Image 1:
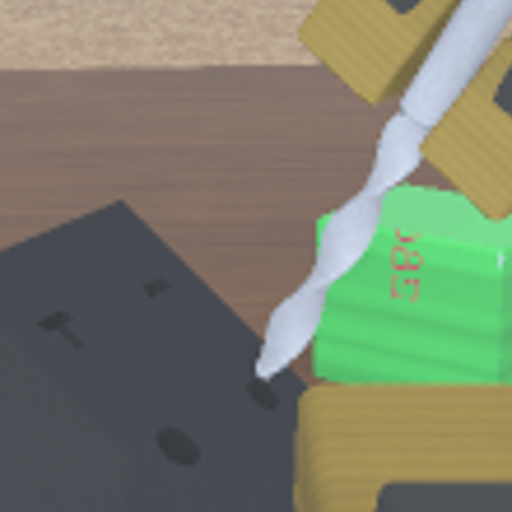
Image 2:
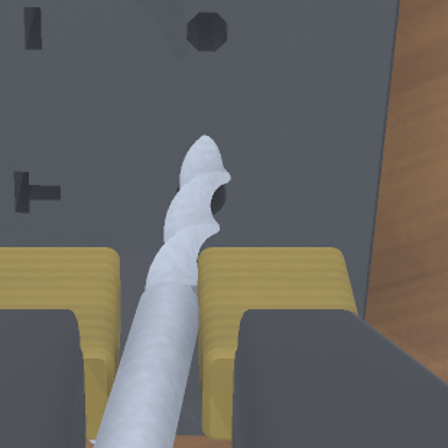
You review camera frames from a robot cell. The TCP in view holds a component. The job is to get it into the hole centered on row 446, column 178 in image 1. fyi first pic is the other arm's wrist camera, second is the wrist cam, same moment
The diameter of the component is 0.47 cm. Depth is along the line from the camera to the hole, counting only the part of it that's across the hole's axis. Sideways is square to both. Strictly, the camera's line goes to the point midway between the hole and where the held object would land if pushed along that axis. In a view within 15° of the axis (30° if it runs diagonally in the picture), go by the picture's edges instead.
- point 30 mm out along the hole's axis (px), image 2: (211, 353)
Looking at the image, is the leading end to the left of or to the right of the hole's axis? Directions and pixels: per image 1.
right
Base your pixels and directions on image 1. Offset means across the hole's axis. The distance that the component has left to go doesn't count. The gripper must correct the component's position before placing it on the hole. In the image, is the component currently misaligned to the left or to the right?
To the right
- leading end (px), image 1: (265, 368)
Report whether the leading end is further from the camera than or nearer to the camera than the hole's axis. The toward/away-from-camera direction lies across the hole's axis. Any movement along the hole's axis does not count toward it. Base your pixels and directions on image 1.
further
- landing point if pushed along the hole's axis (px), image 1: (221, 423)
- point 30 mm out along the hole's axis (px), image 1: (338, 243)
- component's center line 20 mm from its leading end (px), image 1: (360, 213)
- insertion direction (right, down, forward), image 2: [0.00, -0.49, 0.87]
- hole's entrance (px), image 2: (201, 195)
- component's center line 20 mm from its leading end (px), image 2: (187, 243)
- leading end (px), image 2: (210, 157)
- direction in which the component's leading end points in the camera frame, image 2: [0.13, -0.43, 0.90]
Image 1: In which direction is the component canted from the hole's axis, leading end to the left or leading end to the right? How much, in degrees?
6 degrees right
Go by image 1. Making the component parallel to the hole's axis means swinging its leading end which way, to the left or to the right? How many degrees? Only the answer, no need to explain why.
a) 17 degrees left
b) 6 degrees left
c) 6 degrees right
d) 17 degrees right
b
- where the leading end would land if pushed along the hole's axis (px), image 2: (207, 120)
